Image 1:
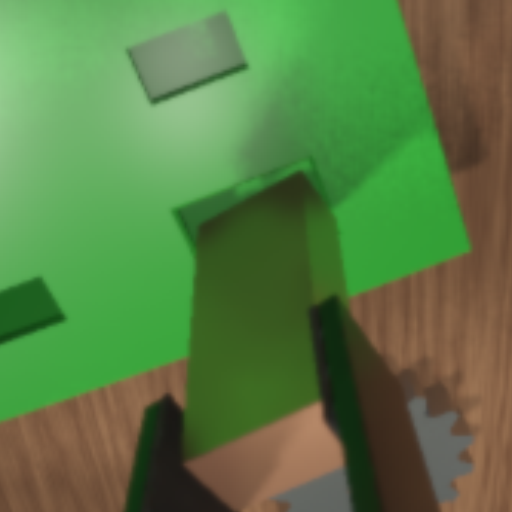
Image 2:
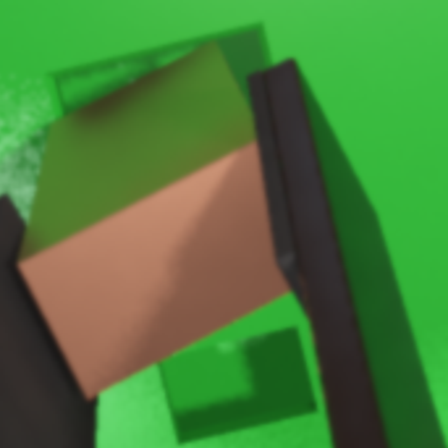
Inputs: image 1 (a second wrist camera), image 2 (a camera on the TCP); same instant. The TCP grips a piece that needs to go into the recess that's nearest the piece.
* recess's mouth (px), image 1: [257, 221]
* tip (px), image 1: [267, 221]
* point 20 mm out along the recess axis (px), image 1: [270, 277]
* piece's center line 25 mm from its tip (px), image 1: [269, 300]
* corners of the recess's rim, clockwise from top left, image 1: [176, 211], [309, 161], [336, 231], [209, 279]
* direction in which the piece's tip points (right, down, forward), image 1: [-0.08, -0.51, 0.86]
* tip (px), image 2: [156, 126]
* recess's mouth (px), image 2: [170, 118]
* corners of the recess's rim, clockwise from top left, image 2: [52, 79], [257, 30], [288, 157], [84, 205]
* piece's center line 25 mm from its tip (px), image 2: [162, 170]
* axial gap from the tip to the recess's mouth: 0.002 m
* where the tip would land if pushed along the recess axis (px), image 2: [157, 123]
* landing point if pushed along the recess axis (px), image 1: [266, 217]

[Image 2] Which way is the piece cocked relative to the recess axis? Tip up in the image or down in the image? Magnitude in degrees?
3° down

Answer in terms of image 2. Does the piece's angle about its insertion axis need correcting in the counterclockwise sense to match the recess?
No.
